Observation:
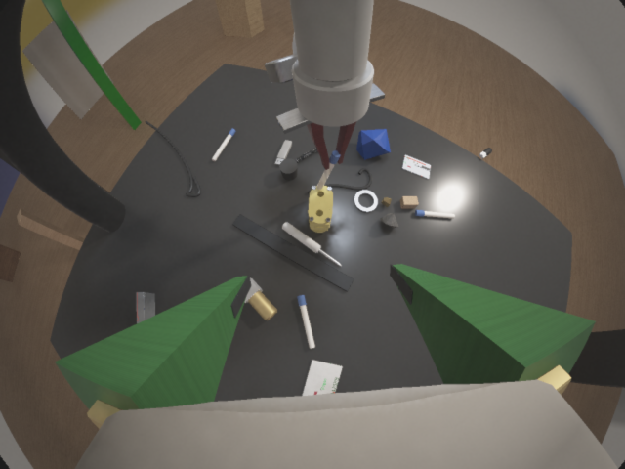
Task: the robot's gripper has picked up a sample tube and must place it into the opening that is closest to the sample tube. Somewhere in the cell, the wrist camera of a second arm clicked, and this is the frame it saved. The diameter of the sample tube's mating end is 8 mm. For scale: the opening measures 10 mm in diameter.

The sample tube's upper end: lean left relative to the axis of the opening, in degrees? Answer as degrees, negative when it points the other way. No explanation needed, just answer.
-14

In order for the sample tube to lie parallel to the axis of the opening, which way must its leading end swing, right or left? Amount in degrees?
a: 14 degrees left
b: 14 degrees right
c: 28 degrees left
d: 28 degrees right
b

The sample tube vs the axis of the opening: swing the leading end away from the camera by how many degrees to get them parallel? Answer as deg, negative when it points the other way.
+5

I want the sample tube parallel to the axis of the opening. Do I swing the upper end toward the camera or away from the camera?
Toward

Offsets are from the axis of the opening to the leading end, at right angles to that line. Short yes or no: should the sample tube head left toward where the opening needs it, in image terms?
No

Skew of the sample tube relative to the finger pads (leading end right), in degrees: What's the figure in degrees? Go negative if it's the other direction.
-18

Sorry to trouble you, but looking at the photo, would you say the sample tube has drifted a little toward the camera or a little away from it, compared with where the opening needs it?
away

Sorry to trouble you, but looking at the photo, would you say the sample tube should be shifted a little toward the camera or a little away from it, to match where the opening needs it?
toward

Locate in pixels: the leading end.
[319, 187]

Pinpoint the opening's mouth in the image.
[320, 194]

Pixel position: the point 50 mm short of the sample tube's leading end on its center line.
[330, 166]

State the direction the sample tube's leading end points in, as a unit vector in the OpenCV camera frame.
[-0.24, 0.36, 0.90]

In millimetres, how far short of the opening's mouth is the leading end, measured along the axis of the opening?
Can't tell exactly from this far: probably 0 to 18 mm. A closer look would help.

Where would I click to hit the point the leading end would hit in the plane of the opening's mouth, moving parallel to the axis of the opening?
[319, 188]

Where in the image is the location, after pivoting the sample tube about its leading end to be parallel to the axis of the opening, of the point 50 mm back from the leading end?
[320, 168]
